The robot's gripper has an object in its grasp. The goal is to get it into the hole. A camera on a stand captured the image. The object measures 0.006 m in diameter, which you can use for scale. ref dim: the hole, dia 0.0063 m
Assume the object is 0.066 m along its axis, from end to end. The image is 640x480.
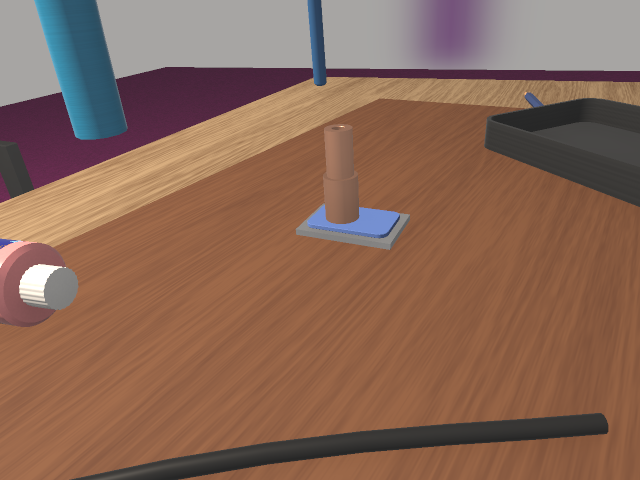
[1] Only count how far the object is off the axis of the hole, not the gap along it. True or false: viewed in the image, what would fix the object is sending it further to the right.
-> True

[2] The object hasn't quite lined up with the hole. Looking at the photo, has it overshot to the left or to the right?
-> It has overshot to the left.
